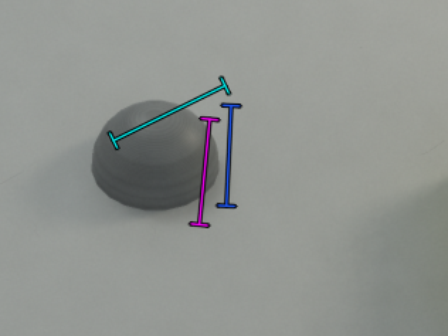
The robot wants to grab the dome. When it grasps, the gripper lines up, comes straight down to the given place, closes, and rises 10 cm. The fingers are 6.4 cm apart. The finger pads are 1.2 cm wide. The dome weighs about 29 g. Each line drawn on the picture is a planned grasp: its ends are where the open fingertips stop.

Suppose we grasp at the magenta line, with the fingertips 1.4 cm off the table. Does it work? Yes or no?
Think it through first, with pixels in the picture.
Open fingertips: (199, 224) and (209, 119)
Way in: a finger hits the dome at (194, 113).
Answer: No
